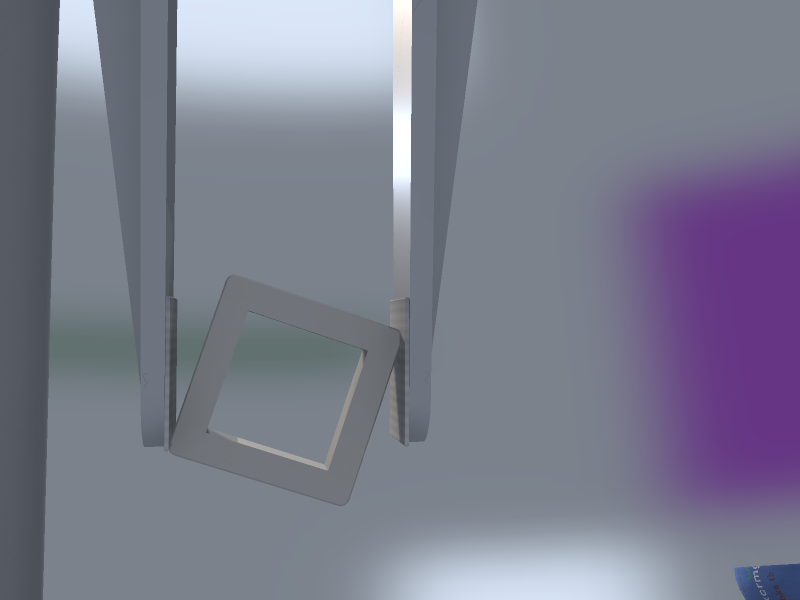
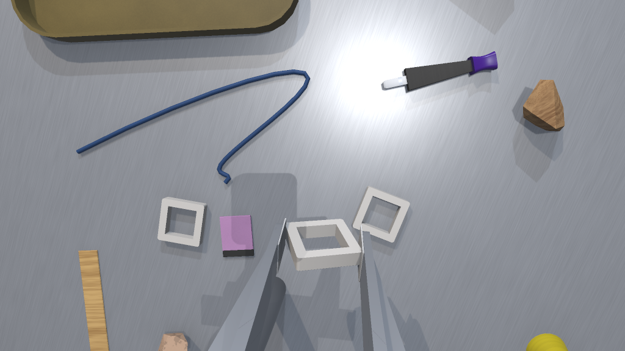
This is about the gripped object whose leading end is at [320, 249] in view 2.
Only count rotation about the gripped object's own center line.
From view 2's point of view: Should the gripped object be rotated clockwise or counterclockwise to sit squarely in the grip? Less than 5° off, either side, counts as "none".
Clockwise
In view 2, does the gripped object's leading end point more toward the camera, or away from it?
Away
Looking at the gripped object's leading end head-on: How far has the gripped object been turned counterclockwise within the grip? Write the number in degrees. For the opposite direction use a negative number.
-18
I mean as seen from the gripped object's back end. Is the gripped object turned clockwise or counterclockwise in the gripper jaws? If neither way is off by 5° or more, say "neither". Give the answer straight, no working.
Counterclockwise
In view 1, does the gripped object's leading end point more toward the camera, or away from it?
Toward
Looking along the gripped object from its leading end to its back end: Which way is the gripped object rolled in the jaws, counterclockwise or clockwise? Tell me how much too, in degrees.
Clockwise, 18°
